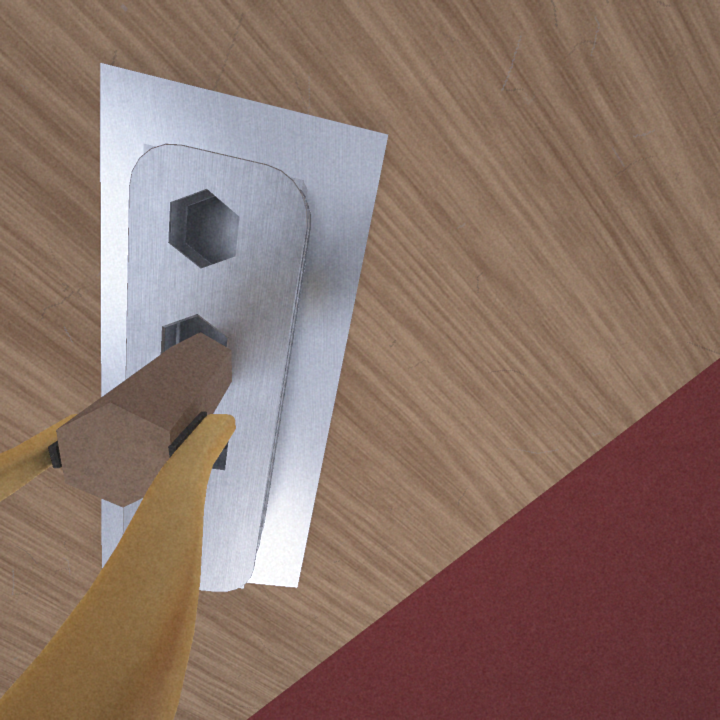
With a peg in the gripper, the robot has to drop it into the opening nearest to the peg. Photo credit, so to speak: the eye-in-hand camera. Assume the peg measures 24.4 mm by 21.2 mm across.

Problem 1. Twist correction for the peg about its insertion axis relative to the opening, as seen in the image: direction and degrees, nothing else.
clockwise 6.9°
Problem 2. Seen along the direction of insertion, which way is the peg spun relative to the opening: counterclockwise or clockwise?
It's spun counterclockwise.
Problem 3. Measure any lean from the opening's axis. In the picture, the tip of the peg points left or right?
left
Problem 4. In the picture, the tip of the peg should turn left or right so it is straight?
right
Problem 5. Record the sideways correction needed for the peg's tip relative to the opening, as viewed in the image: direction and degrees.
Right, 3.2°
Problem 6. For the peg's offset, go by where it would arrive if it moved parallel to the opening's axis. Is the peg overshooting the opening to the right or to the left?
right
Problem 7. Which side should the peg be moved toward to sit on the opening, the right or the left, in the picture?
left
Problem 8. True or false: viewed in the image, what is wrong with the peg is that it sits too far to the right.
True
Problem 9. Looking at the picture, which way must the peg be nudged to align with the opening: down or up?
Up
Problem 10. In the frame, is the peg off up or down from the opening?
down
